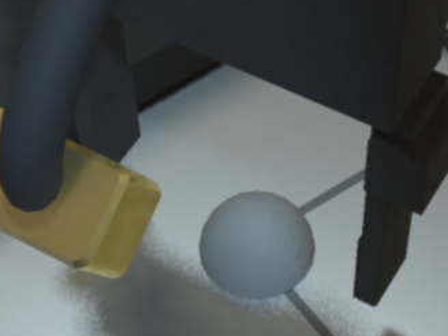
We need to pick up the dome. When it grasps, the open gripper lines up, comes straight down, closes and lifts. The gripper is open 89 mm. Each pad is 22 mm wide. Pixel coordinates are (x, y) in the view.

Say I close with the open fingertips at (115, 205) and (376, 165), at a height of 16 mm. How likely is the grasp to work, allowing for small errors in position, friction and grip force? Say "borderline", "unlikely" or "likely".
unlikely
